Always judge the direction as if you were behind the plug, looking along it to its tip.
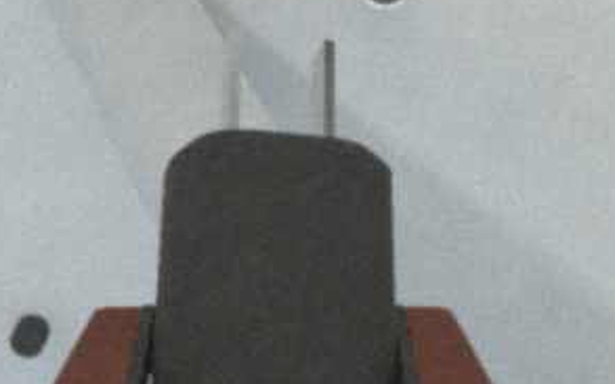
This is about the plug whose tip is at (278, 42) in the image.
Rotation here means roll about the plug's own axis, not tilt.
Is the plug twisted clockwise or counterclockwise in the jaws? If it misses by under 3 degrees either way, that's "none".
Clockwise
